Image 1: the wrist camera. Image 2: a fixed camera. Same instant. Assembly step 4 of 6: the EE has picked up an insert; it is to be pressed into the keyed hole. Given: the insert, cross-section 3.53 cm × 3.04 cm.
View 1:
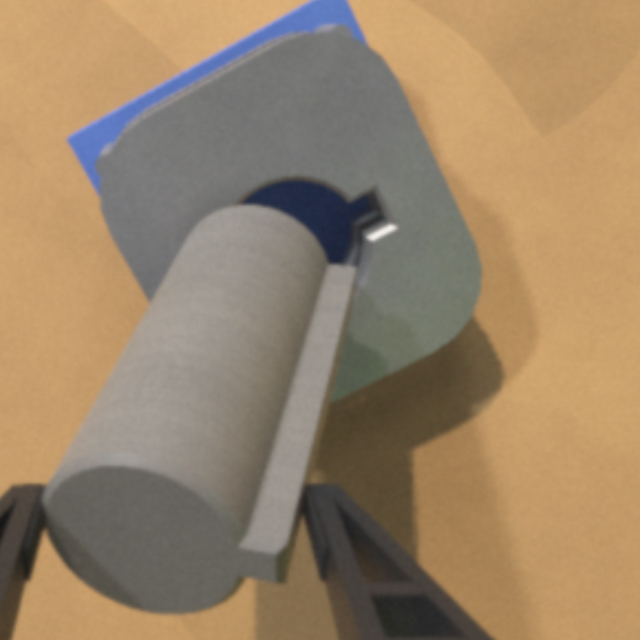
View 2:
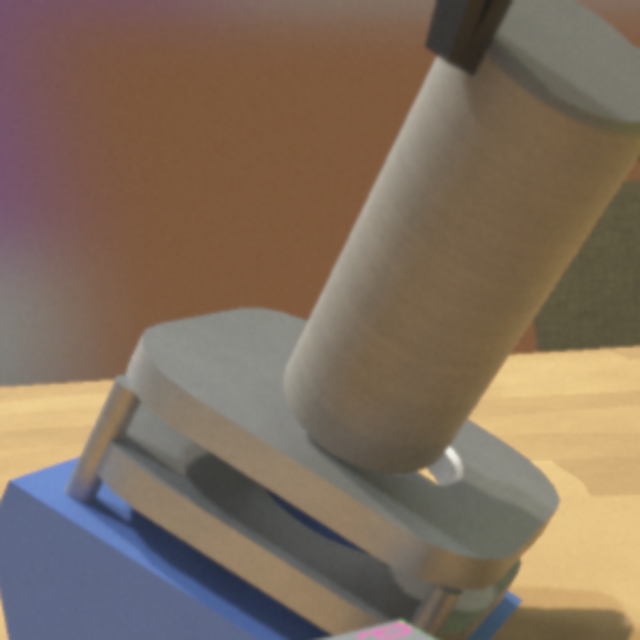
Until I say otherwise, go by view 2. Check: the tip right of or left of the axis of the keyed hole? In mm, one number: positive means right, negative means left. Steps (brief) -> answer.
Tip at [368, 408], keyed hole at [382, 433]
Gap along the axis ≈ 5.6 mm
Pushed straight in, it lands at [354, 434]
Its miss has a component of 23.9 px left
Scale that way ≈ 5.77 px/mm
Offset = 23.9 / 5.77 = 4.1 mm
=> -4.1
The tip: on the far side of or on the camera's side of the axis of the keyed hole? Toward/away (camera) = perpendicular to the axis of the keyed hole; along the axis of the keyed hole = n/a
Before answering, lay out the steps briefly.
View 2: tip at [368, 408], keyed hole at [382, 433]
View 1: tip at [255, 270], keyed hole at [293, 254]
Let g be the gap along the axis, d the offset away from view 2's camera, and s the offset to the right in view 2
s ≈ -4.1 mm
In view 2 it looks 2.7 mm out along the axis: 0.94 g + 0.35 d = 2.7
In view 1 it looks -8.3 mm across the axis (right is positive): 0.97 d + 0.24 s = -8.3
Solving: g = 5.7 mm, d = -7.5 mm
=> Camera's side
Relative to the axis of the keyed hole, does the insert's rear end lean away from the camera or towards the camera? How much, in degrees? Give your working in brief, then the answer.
If it were straight, the insert would be seen about 70° from end-on
It's seen about 47° from end-on
Its rear end leans 70 - 47 = 23° towards the camera, so its tip points away from the camera
=> Towards, 23°
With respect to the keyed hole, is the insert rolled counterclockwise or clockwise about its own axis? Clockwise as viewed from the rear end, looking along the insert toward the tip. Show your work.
Across its tip, its midline runs from [334, 348] to [404, 470]
Matched to the keyed hole, that would run from [304, 358] to [431, 458]
So it's rolled about 29° clockwise
=> Clockwise
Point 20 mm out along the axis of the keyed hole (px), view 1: [306, 278]
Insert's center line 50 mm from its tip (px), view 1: [190, 425]
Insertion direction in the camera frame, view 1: [0.00, -0.27, 0.96]
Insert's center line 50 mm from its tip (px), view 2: [490, 193]
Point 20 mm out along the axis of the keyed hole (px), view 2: [433, 339]
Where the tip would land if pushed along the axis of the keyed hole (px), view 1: [253, 264]
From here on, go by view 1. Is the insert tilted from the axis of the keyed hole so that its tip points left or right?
Right
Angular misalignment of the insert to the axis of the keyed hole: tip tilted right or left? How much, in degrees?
Right, 16°
